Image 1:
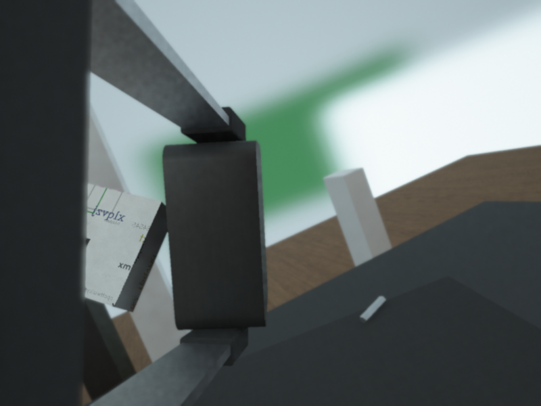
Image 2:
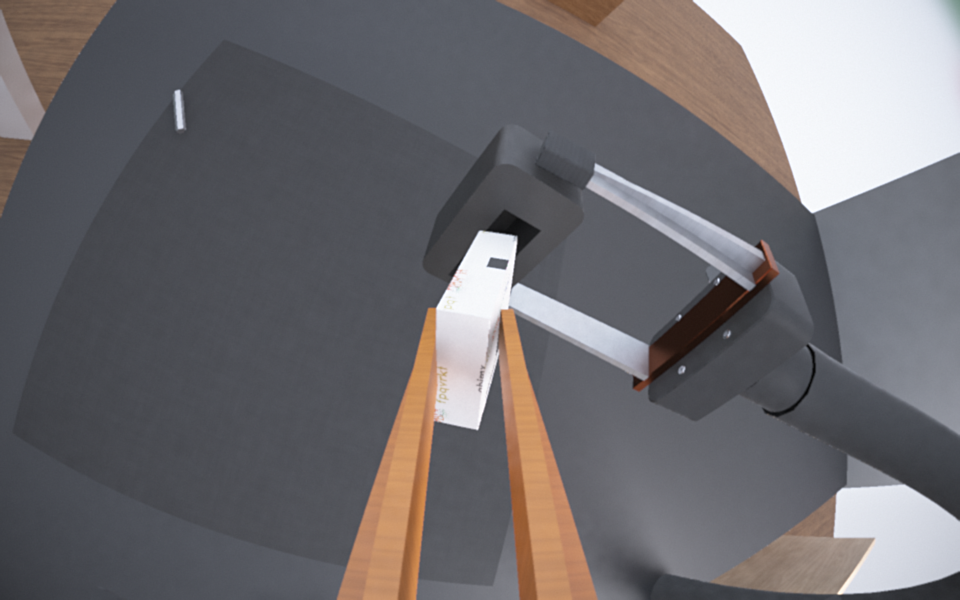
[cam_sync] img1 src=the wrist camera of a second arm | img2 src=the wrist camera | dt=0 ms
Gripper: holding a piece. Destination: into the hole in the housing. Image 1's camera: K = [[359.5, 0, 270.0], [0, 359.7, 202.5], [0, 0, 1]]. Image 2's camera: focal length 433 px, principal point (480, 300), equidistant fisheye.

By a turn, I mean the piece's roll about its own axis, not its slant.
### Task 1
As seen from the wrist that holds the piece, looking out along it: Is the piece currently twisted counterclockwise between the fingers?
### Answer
no

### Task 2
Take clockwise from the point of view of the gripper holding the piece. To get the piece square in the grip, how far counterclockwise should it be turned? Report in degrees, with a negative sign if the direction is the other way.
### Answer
3

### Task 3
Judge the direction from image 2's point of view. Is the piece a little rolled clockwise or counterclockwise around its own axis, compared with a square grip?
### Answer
clockwise

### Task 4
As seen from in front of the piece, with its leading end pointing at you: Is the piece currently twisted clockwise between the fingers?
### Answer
no

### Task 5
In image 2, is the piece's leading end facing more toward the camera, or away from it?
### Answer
away
